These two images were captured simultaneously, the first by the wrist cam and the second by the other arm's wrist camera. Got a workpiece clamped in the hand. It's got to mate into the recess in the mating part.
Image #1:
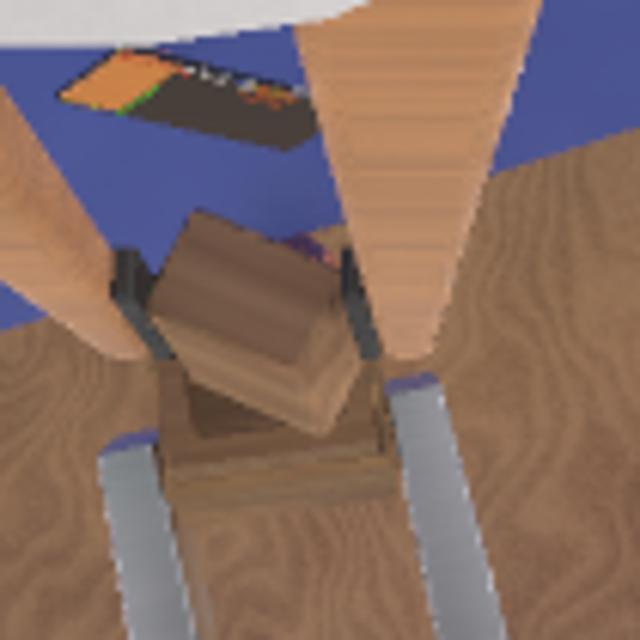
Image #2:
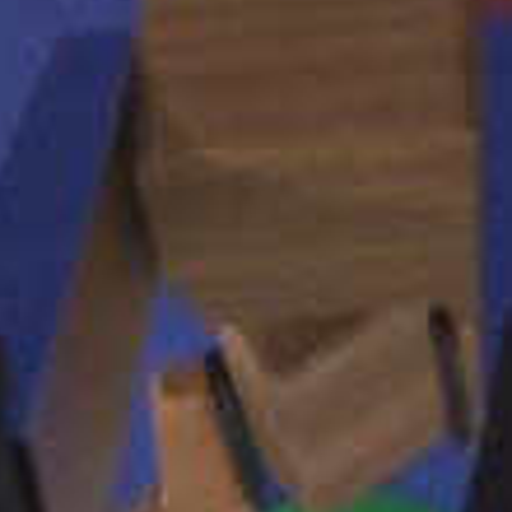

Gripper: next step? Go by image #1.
Tilt the workpiece's rear end 3° right, pivoting on its tip. Turn it 33° counterclockwise, as seen from its rear end. Shift the workpiece 2.0 mm left and 1.6 mm to the far side. Then push it straight in.

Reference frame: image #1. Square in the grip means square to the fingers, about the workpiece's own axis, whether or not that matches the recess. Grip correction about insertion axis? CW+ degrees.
-24°

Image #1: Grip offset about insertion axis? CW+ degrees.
+24°
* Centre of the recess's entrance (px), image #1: (263,376)
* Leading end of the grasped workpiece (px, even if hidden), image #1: (280,363)
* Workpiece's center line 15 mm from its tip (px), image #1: (259,320)
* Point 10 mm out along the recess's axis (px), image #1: (254,348)
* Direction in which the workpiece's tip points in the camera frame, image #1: [0.00, 0.22, 0.97]
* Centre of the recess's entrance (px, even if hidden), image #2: (334,229)
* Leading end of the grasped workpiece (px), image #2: (316,295)
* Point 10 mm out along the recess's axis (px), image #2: (344,295)
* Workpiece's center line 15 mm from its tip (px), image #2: (340,387)
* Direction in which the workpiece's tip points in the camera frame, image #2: [0.01, -0.60, -0.80]
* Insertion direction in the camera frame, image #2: [0.06, -0.59, -0.80]
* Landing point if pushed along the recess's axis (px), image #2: (307,243)
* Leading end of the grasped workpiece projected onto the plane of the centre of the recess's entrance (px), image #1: (286,384)
